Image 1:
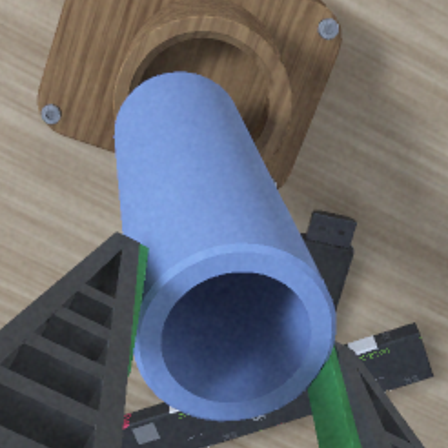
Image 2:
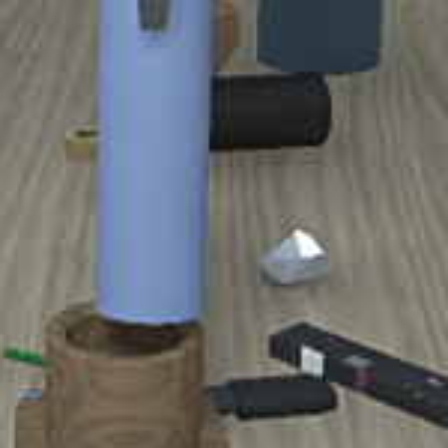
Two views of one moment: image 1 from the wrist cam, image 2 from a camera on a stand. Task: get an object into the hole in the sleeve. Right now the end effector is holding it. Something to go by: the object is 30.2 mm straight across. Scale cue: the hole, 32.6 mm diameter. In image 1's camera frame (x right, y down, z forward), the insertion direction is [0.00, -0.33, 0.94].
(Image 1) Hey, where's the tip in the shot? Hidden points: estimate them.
[178, 134]
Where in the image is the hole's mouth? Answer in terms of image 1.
[202, 106]
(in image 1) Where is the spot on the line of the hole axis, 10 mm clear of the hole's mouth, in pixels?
[202, 116]
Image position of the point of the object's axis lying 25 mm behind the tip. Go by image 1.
[189, 172]
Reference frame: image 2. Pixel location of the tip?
[149, 307]
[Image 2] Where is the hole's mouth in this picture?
[124, 328]
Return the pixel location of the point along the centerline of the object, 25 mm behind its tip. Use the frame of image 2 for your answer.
[151, 218]
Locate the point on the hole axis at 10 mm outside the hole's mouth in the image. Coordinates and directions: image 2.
[124, 295]
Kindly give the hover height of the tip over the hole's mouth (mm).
7.8
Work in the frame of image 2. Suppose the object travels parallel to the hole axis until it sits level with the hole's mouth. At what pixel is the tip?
[149, 334]
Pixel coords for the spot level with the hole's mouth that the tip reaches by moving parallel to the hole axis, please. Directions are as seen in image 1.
[179, 125]
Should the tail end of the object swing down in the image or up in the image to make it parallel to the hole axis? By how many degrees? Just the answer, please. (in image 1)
3° up
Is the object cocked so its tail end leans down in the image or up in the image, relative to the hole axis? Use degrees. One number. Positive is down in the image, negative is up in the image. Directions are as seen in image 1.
3
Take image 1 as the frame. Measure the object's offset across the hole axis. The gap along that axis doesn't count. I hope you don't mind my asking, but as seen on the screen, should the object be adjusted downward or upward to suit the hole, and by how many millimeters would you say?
Upward, 4.8 mm
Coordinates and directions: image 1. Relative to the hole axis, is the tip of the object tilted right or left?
Left
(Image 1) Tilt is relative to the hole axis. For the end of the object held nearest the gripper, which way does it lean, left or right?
right
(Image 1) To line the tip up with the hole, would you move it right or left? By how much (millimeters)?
5.8 mm right
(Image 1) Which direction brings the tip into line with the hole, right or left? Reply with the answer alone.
Right
